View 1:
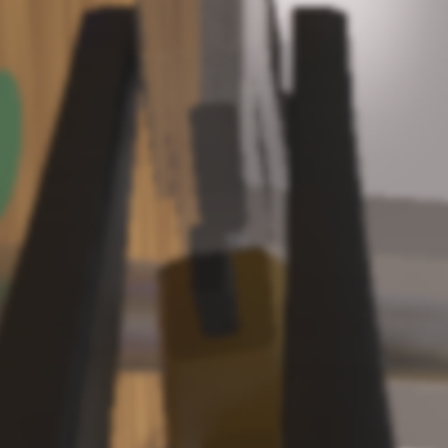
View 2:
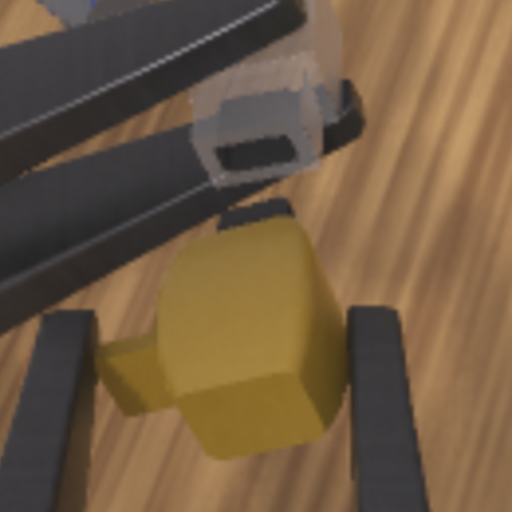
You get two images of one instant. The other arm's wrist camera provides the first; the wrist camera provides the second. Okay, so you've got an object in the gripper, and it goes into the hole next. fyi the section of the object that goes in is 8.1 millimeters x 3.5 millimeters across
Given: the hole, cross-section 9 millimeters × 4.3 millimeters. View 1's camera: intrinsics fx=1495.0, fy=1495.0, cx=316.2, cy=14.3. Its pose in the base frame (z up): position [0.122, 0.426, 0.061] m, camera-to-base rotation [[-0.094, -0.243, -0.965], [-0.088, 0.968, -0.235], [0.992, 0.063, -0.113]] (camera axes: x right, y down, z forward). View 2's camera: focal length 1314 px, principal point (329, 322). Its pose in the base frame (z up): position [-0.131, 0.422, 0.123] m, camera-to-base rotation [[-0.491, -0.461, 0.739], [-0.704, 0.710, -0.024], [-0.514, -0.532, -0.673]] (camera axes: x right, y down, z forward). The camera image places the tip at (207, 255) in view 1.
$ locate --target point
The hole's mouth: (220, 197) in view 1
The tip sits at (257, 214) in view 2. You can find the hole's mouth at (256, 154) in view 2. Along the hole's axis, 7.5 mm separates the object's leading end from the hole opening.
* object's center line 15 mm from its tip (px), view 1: (230, 345)
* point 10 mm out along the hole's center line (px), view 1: (226, 271)
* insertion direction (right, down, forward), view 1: [-0.02, -0.78, -0.63]
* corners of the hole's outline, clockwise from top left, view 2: (211, 148), (289, 133), (300, 160), (224, 174)
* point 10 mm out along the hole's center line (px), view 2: (250, 222)
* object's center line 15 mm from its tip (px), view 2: (254, 314)
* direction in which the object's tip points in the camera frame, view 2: [-0.02, -0.73, 0.69]
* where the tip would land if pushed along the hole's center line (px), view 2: (261, 164)
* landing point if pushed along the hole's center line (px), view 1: (202, 199)
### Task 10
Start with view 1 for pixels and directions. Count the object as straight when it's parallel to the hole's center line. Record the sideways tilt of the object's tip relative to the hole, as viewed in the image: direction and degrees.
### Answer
Left, 5°
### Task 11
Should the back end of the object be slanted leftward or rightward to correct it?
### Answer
It should be slanted leftward.
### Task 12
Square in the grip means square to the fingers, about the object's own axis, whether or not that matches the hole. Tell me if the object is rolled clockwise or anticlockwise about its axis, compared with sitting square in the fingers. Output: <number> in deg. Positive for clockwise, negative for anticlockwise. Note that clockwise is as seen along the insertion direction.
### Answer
-18
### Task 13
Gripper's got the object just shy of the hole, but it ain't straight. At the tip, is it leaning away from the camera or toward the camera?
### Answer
Toward
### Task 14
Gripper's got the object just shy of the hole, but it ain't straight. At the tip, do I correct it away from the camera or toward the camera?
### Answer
Away
